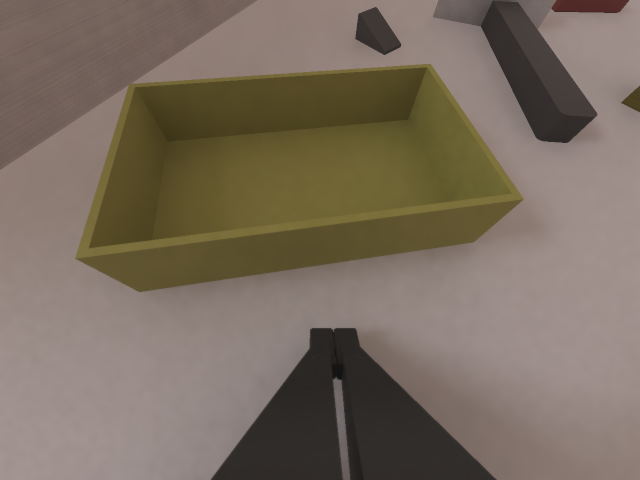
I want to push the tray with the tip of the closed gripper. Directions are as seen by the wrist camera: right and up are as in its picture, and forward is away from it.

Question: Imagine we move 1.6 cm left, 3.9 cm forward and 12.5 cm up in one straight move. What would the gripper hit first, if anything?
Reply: The tray
